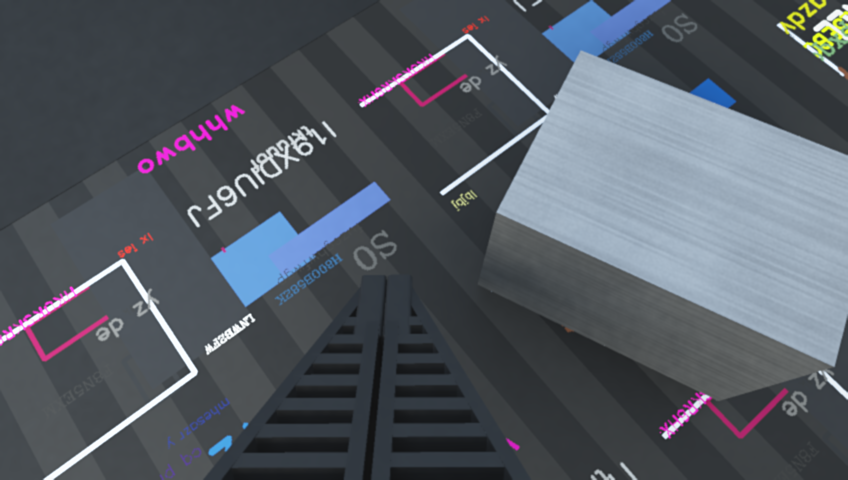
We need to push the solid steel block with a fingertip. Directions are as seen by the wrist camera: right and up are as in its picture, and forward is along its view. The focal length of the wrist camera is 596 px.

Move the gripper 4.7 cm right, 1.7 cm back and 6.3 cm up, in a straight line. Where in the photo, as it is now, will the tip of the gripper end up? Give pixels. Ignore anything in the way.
(569, 50)

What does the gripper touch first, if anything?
The solid steel block
